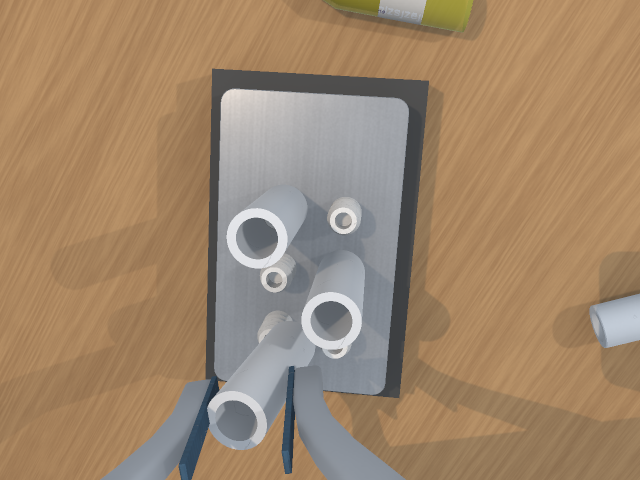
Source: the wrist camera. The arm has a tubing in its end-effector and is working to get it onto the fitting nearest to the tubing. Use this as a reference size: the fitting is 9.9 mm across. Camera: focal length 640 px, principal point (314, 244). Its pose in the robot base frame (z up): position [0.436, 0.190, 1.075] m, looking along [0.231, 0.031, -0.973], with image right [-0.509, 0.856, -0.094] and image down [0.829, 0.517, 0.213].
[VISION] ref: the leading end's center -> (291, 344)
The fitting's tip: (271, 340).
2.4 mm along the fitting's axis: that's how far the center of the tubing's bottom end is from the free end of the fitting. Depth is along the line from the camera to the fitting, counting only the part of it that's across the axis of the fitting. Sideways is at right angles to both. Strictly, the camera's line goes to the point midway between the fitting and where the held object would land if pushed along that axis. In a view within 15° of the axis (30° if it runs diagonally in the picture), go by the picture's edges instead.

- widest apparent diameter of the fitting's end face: 25 px
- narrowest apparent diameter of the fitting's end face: 24 px
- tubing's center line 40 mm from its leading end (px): (245, 407)
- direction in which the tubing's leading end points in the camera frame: [0.24, -0.23, 0.94]
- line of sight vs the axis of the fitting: 23°
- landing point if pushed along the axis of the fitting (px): (292, 341)
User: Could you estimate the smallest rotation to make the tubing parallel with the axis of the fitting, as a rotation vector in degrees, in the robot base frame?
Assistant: [-7, -6, 0]
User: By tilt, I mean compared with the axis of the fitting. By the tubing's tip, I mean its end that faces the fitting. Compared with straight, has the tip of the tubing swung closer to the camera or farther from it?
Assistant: closer
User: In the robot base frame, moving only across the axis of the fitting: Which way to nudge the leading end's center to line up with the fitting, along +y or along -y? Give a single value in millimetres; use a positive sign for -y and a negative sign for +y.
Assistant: +5.4
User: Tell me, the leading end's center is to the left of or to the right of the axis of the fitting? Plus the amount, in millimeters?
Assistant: right, 5.9 mm
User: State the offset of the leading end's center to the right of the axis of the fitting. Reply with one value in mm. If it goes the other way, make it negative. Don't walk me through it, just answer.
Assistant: +5.9
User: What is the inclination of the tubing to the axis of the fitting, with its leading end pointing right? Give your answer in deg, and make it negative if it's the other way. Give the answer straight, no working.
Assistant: +7
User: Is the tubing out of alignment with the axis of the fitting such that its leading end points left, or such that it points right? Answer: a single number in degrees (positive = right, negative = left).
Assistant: +7
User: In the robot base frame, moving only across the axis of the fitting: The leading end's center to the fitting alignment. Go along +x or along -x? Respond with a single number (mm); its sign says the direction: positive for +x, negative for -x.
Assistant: +3.5
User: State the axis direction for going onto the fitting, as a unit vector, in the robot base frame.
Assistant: [0.00, 0.00, -1.00]
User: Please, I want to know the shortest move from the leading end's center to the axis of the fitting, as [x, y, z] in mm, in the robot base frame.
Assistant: [3.5, -5.4, 0.0]
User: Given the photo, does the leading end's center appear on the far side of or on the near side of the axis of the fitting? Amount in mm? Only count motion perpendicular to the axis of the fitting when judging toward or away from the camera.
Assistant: near side, 2.5 mm
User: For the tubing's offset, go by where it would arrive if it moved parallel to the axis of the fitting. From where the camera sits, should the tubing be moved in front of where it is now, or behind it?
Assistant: behind
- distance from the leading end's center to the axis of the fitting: 6.4 mm
